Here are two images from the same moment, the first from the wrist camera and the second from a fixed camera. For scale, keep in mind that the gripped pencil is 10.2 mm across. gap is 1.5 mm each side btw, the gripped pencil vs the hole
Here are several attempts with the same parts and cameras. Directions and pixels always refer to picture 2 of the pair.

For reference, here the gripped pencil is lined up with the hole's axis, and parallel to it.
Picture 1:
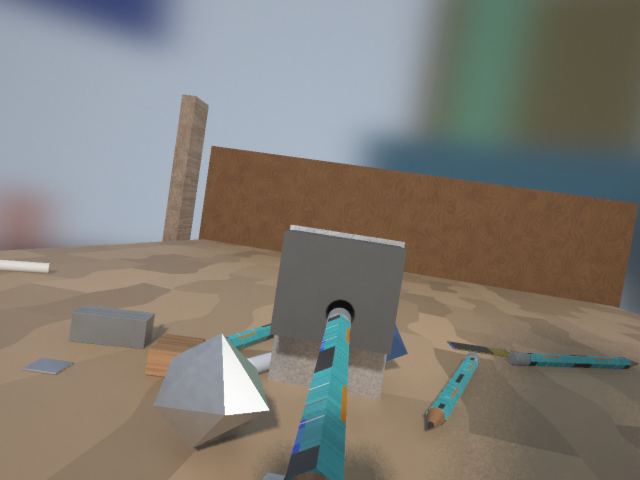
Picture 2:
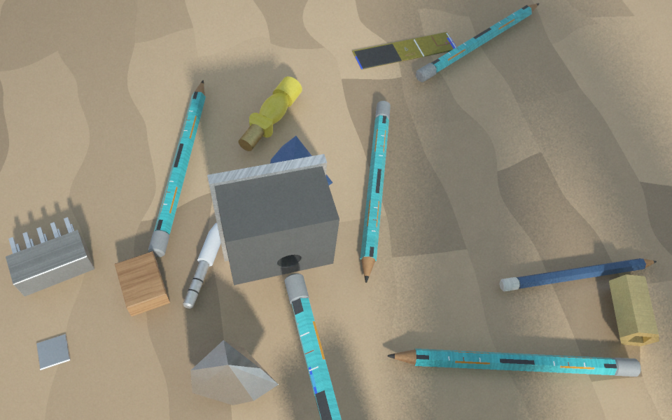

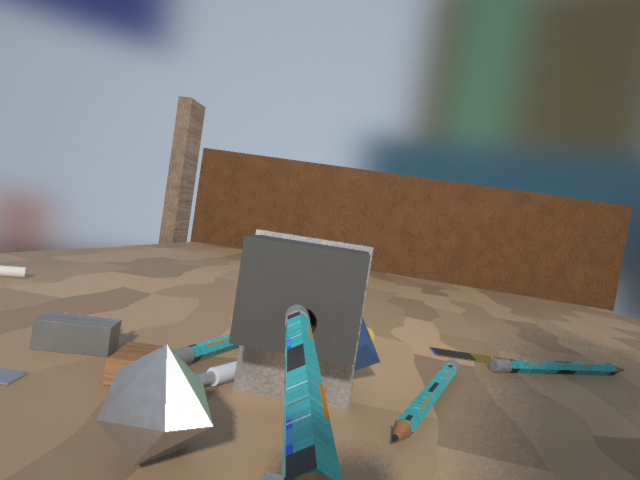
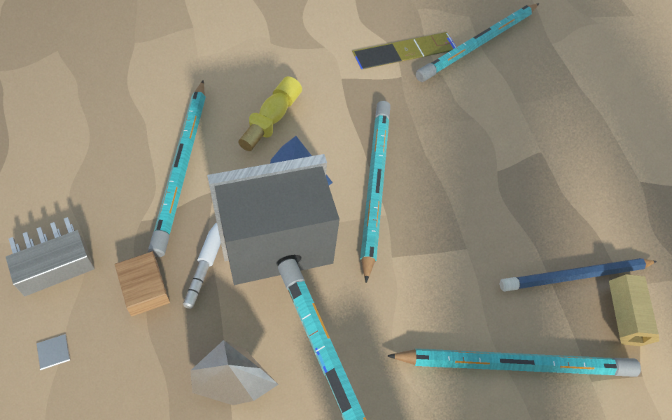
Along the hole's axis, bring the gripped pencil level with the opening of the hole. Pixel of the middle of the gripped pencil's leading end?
(285, 259)

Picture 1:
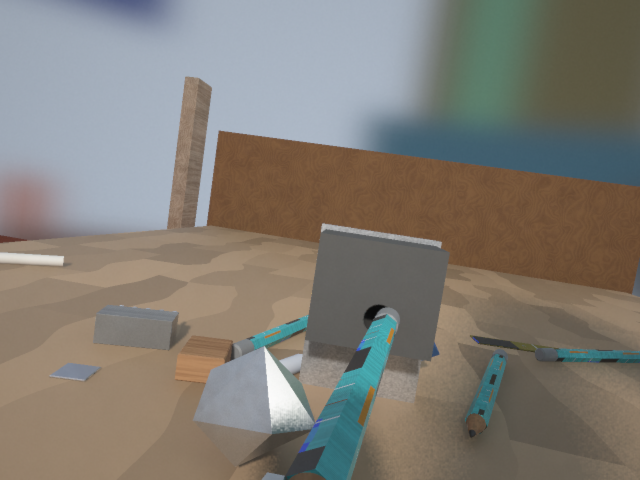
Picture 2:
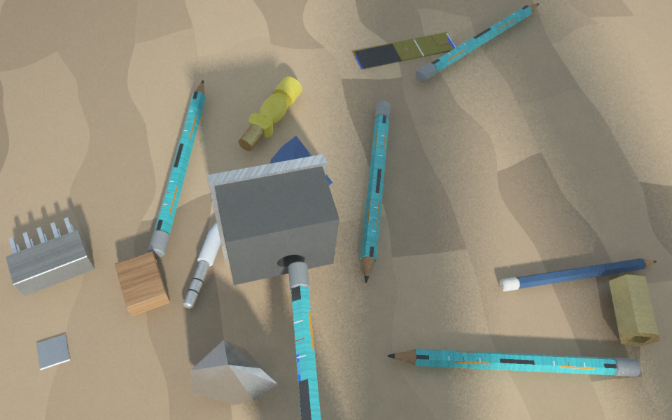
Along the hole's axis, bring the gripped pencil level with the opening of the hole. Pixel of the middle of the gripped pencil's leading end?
(295, 258)

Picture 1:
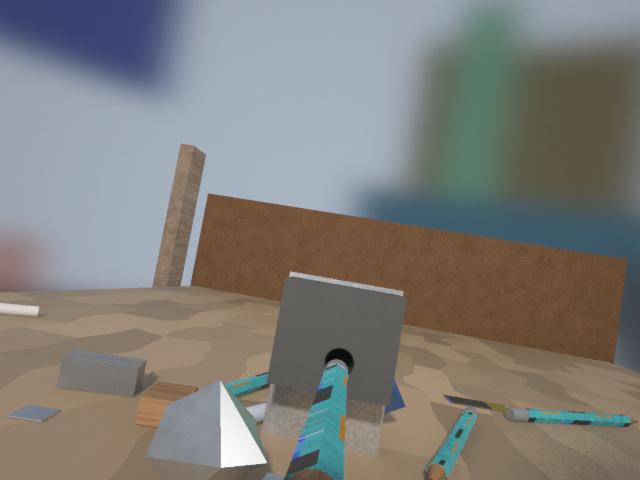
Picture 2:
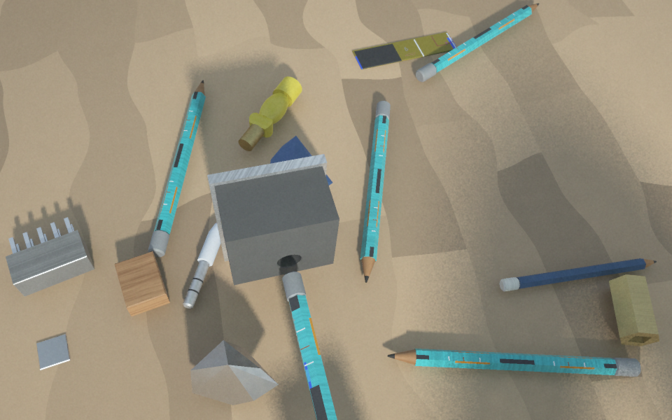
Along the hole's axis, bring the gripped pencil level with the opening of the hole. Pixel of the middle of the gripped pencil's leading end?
(288, 263)

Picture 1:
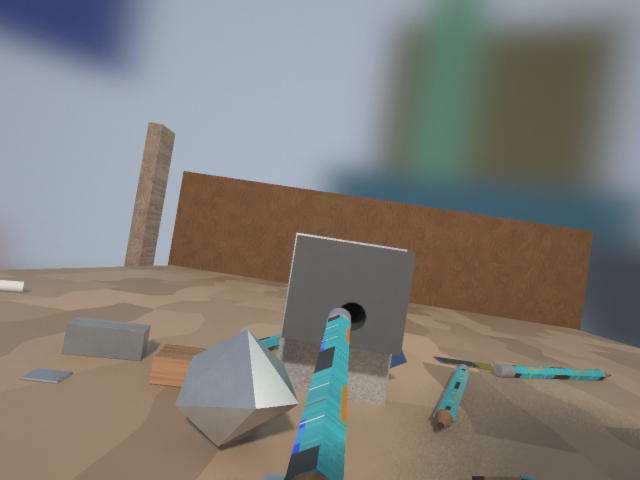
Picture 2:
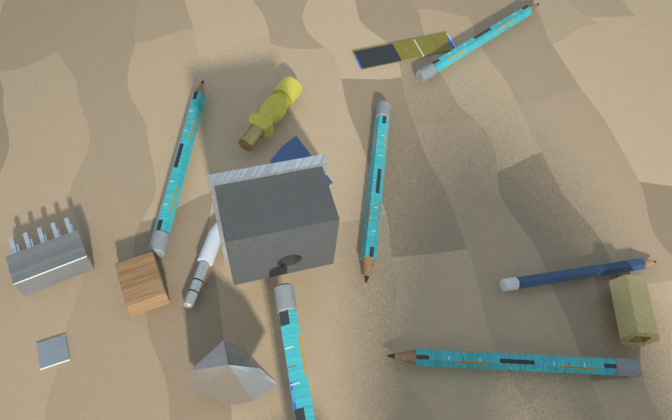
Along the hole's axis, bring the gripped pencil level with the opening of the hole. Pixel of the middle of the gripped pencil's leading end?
(277, 263)

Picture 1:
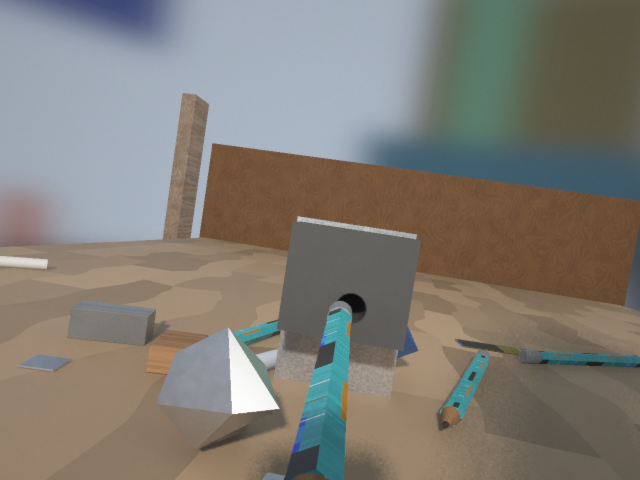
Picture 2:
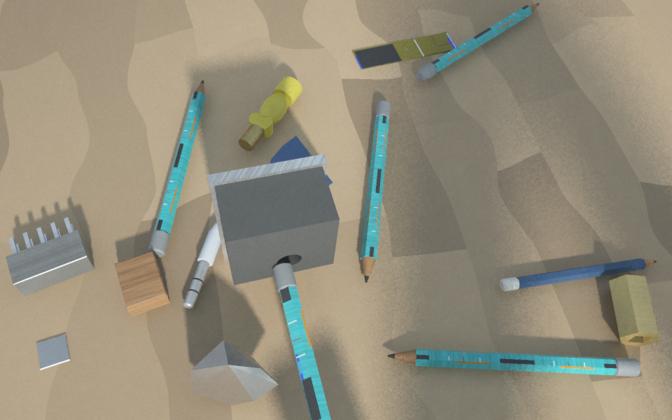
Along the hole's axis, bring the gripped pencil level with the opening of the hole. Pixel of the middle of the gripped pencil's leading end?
(281, 264)
